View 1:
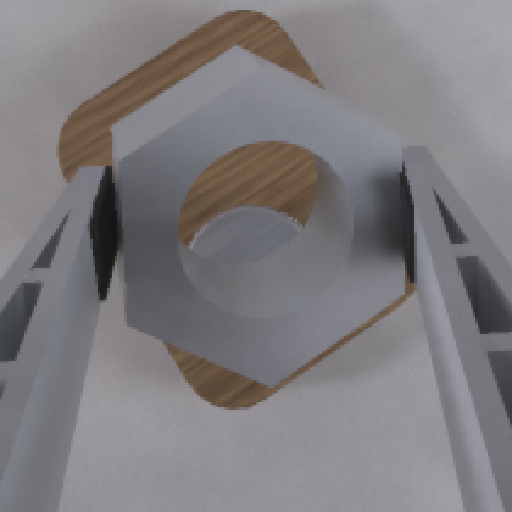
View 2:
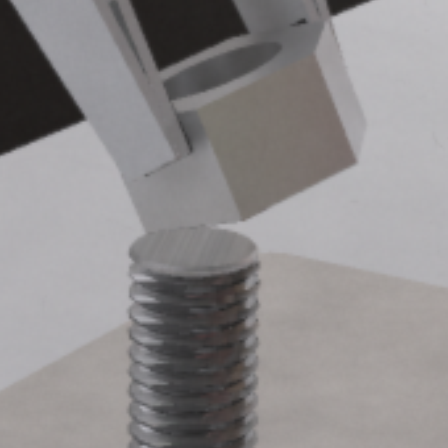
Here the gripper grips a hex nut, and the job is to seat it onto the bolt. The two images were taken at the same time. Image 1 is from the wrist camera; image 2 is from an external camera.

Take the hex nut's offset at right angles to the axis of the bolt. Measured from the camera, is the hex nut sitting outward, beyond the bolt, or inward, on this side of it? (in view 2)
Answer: Inward

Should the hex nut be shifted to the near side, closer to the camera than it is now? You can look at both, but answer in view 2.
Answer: No

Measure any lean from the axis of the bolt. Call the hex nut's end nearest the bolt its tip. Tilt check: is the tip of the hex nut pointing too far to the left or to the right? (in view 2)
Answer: right

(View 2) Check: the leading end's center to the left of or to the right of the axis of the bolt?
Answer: right

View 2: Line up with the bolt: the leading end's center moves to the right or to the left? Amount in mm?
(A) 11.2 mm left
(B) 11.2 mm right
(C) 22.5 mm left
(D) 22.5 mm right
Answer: A
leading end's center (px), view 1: (240, 187)
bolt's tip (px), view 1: (250, 277)
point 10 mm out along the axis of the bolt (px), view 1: (247, 281)
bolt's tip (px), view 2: (194, 246)
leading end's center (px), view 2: (259, 178)
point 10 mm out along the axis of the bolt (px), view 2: (194, 193)
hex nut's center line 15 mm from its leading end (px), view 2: (227, 100)
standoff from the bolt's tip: 15.7 mm
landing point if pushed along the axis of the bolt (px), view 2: (258, 263)
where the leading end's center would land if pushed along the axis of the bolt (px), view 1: (245, 190)

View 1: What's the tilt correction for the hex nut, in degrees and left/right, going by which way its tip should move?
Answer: 13° right

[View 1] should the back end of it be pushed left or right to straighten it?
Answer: left
